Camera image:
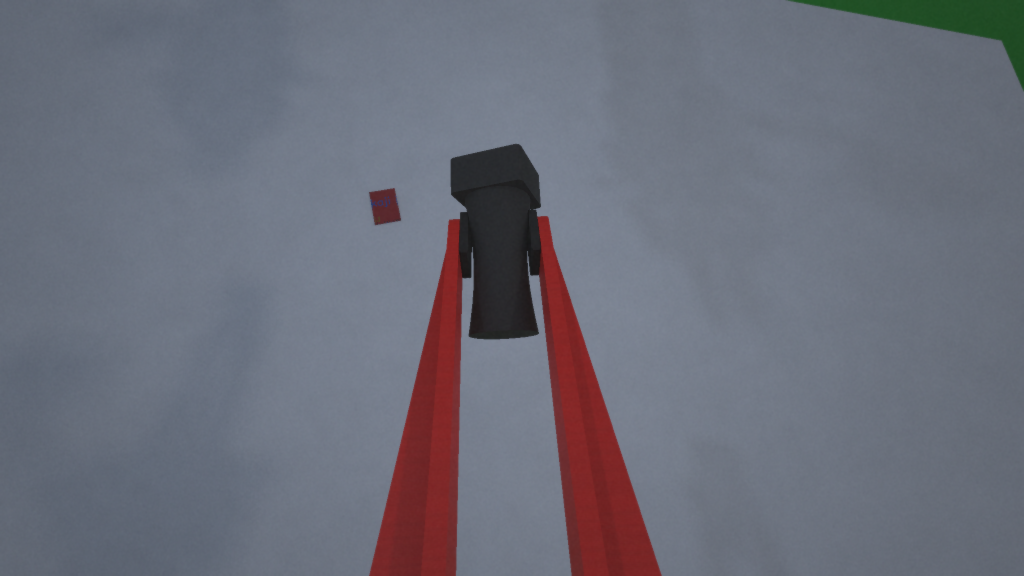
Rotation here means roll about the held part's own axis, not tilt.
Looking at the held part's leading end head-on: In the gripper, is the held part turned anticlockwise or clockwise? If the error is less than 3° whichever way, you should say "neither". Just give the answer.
clockwise

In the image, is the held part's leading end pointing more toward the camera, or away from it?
away

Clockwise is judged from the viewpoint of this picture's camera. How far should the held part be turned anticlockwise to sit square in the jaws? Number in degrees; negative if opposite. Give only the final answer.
-19.6

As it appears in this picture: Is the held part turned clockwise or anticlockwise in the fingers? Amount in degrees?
19.6° anticlockwise
